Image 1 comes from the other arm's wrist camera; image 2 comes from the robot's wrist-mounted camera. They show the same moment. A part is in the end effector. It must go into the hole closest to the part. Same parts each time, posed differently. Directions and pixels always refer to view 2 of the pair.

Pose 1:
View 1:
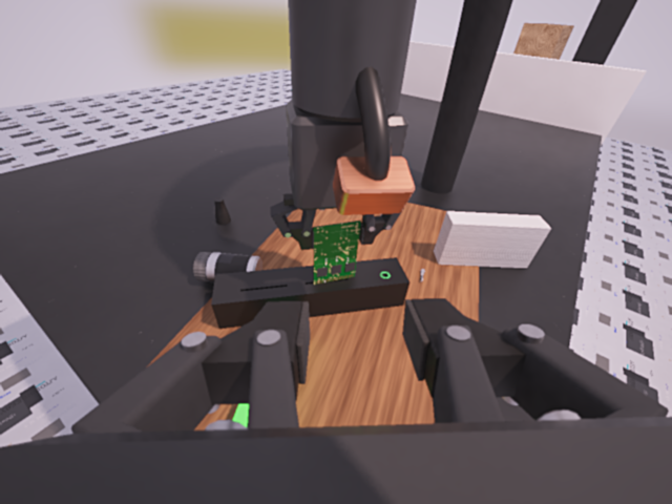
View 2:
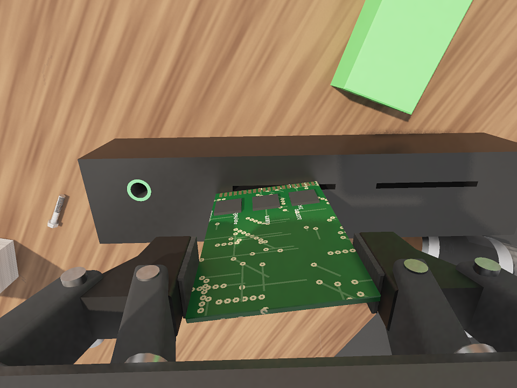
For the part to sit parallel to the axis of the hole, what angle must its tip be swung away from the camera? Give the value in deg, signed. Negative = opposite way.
0.5
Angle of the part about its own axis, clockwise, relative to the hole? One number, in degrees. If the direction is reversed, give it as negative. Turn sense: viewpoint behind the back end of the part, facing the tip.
-6.4

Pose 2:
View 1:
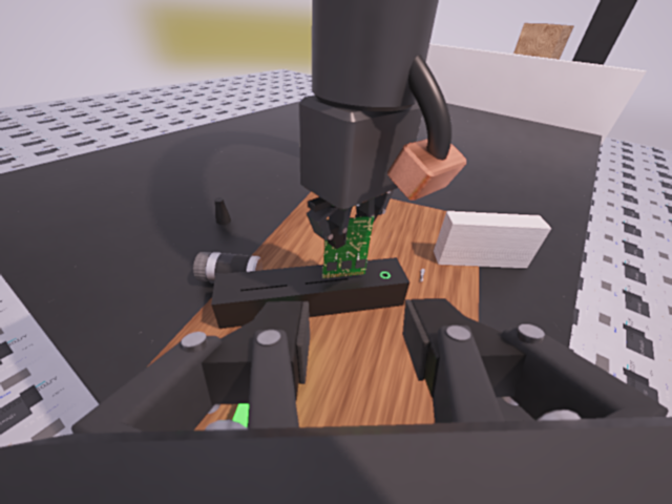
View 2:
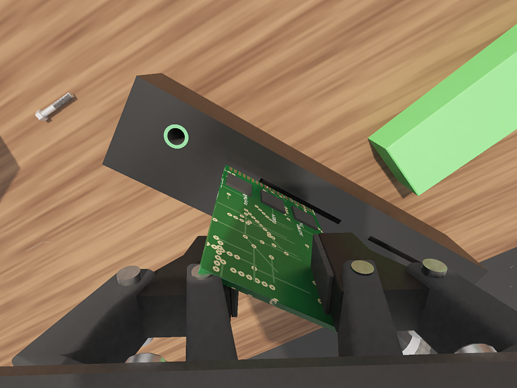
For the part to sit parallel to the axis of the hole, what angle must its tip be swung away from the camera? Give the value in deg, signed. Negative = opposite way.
0.0
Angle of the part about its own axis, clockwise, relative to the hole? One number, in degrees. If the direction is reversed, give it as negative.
-0.1
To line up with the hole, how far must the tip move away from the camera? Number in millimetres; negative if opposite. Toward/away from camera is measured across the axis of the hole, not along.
12

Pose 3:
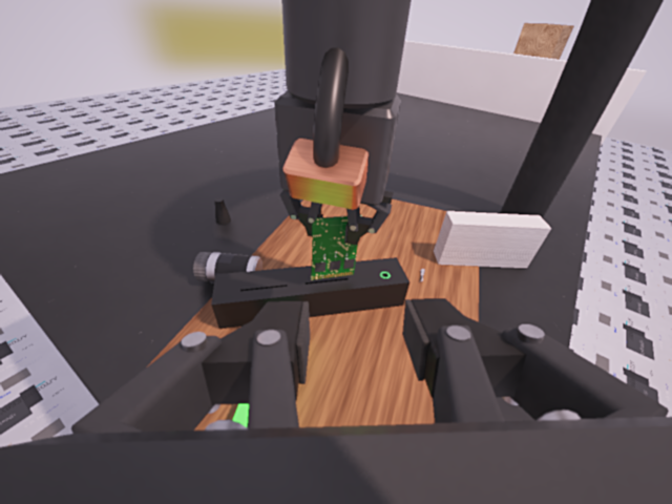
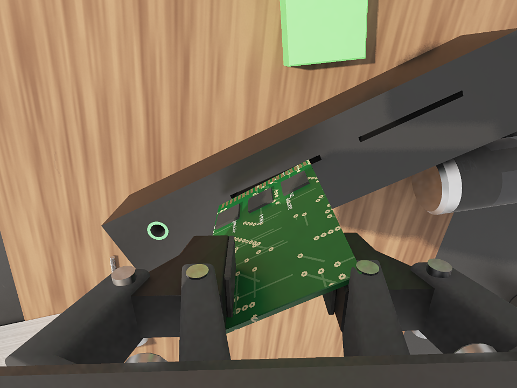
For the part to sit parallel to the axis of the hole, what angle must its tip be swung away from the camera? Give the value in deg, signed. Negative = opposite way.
2.7
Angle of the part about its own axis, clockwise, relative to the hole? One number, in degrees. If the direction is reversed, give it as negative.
-3.8

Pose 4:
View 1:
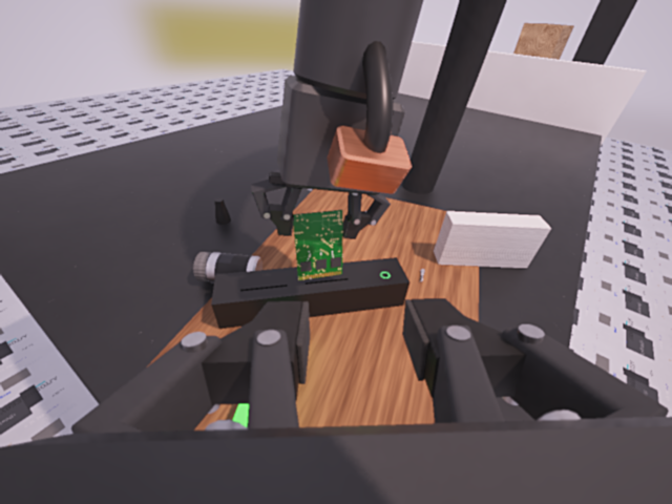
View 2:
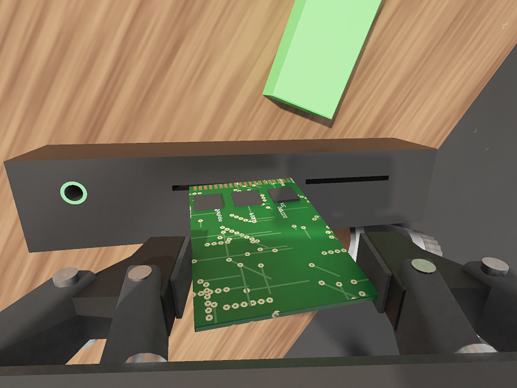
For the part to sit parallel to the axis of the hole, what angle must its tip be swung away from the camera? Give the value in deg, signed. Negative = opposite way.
8.0
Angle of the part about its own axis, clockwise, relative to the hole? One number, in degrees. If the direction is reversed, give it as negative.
-1.7
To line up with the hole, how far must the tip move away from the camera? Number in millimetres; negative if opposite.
2
